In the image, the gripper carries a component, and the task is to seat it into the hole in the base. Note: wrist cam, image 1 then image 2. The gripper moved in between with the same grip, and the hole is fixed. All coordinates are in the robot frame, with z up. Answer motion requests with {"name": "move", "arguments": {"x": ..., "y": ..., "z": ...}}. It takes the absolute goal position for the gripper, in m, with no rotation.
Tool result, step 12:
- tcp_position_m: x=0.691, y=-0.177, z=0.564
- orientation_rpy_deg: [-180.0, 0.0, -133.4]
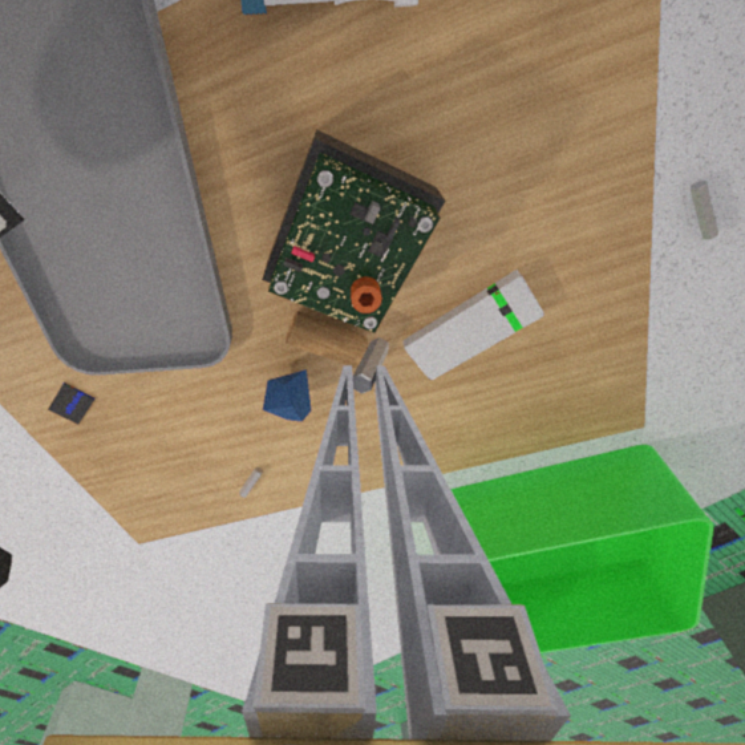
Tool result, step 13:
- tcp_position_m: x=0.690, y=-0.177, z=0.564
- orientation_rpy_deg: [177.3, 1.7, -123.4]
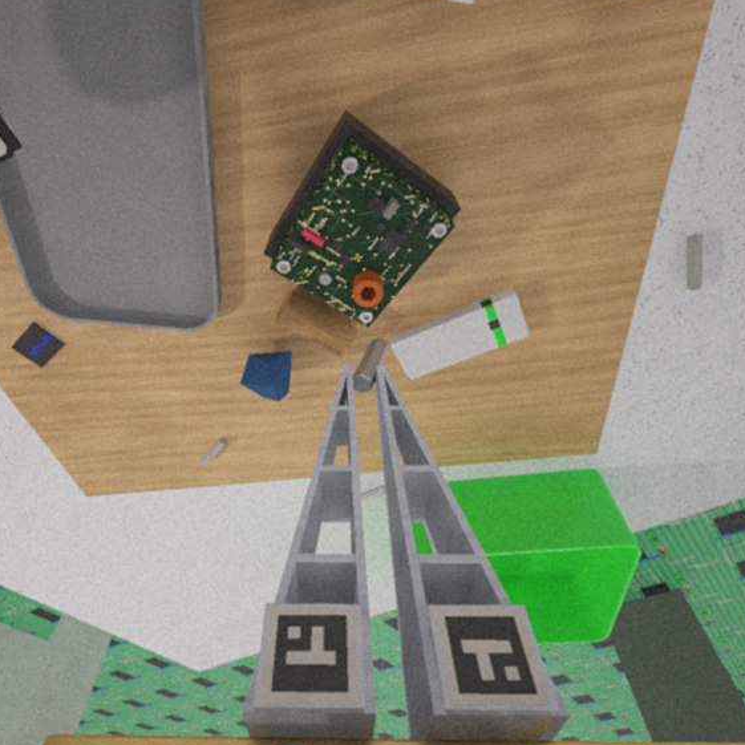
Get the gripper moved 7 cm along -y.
{"name": "move", "arguments": {"x": 0.690, "y": -0.247, "z": 0.564}}

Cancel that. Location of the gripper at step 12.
x=0.691, y=-0.177, z=0.564
